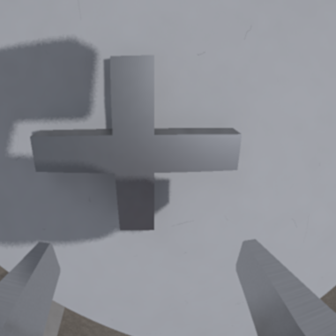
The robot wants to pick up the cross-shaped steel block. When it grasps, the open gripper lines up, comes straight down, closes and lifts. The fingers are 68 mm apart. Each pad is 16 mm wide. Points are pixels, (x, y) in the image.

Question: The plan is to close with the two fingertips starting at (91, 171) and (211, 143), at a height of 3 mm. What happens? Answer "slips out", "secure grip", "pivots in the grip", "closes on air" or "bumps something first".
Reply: bumps something first
